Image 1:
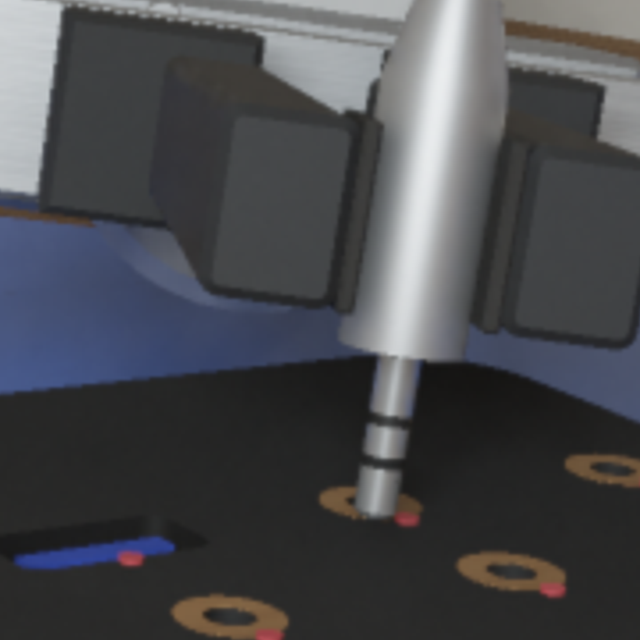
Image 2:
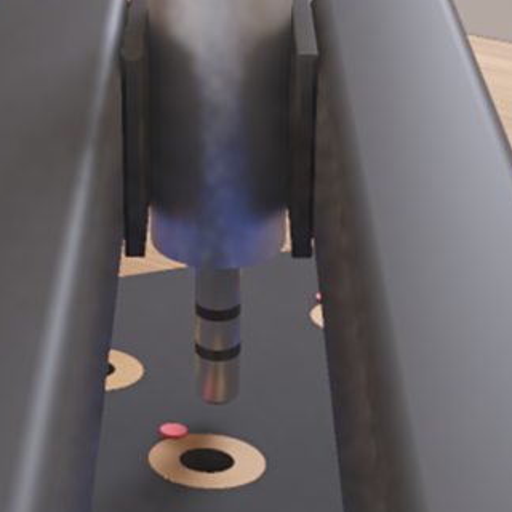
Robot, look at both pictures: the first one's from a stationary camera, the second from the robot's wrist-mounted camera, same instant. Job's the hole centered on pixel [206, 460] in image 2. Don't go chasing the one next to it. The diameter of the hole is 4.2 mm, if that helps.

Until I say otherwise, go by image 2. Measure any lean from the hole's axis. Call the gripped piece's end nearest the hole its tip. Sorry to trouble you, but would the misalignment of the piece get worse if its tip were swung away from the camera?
Yes
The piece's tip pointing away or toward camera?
away
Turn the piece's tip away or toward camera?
toward
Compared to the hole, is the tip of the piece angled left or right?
Right.
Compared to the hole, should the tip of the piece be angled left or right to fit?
Left.
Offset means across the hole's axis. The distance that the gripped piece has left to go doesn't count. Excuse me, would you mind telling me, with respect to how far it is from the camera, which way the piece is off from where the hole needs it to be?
Too far from the camera
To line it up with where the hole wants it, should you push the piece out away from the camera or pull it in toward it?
Pull in
